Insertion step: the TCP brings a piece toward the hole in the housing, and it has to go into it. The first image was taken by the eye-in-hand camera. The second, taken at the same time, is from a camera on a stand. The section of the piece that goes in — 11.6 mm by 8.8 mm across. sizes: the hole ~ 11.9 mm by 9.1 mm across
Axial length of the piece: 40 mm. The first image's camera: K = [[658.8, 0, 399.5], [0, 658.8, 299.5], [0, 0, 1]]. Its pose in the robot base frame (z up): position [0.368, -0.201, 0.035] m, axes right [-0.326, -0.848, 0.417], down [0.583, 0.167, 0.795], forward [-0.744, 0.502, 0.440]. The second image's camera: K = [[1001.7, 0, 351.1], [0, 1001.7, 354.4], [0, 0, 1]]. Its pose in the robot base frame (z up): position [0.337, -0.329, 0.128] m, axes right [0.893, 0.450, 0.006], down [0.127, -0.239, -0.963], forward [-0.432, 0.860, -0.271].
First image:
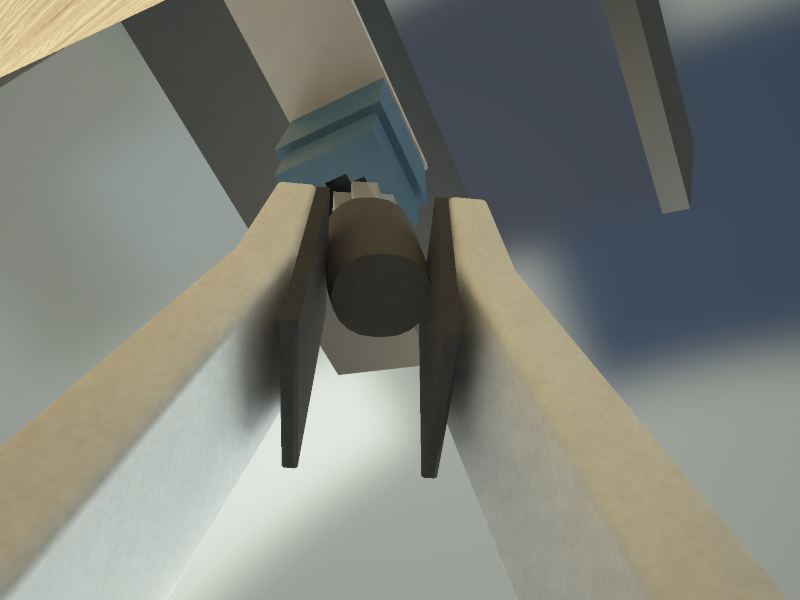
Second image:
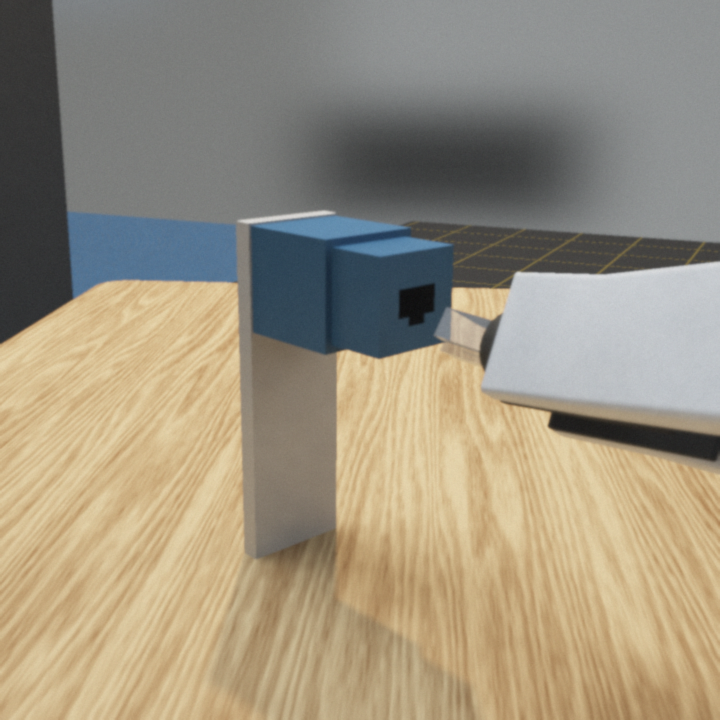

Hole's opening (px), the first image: (347, 200)
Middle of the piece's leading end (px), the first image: (362, 209)
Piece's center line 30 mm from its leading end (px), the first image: (375, 269)
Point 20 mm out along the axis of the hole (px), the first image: (339, 236)
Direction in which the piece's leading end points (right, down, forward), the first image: [-0.12, -0.43, 0.89]
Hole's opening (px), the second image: (417, 301)
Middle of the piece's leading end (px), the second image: (457, 330)
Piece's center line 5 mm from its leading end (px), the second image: (472, 335)
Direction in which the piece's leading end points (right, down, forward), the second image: [-0.57, -0.23, 0.79]
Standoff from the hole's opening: 17.9 mm
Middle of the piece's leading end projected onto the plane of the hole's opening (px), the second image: (397, 316)
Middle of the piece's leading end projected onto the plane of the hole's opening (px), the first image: (367, 179)
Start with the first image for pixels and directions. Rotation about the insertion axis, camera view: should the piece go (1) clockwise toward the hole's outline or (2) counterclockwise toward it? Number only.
2
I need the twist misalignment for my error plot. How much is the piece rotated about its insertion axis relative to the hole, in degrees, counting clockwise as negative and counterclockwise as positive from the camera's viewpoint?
-29.9°
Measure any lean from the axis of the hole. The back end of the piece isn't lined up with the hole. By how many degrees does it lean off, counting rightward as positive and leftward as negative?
+6.3°
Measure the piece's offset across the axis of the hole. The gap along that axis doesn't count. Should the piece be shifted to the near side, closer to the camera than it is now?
No
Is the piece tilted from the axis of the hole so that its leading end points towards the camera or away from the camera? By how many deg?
Away, 4.7 deg
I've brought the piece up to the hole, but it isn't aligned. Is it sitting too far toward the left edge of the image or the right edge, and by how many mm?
The right edge, 3.4 mm
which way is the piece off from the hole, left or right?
right
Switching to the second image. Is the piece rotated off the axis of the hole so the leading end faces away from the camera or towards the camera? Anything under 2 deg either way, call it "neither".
Away
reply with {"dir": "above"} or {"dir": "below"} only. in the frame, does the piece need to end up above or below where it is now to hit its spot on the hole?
{"dir": "above"}
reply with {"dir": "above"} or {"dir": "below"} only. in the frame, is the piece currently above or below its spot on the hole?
{"dir": "below"}
